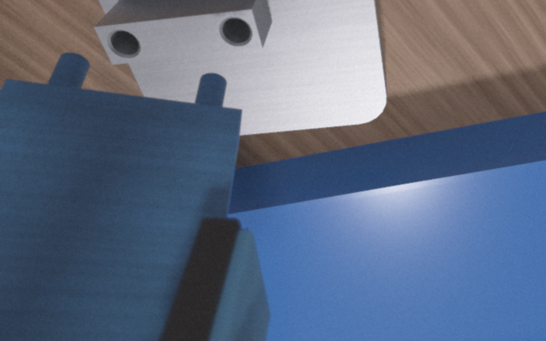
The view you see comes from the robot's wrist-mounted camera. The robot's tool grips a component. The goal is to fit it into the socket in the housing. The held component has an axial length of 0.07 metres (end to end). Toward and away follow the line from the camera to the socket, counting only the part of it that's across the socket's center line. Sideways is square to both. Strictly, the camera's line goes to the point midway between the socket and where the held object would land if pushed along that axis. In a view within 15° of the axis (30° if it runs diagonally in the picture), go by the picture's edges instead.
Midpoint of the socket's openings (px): (179, 38)
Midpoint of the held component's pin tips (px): (146, 70)
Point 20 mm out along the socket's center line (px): (149, 84)
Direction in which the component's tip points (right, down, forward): [-0.03, -0.79, 0.61]
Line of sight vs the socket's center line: 34.4°
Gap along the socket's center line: 15.4 mm
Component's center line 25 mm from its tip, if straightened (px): (95, 146)
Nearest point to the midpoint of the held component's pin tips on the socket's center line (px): (157, 72)
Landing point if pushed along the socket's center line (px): (170, 35)
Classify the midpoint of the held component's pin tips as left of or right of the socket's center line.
Left
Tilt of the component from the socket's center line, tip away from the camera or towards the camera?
Towards
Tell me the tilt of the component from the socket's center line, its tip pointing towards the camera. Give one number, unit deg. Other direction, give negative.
11.0
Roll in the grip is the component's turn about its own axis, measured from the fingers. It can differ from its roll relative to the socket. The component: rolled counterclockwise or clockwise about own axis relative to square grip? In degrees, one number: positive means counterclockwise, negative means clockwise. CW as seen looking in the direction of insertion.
-14.9
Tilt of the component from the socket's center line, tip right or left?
Left
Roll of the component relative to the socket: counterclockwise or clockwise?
Clockwise
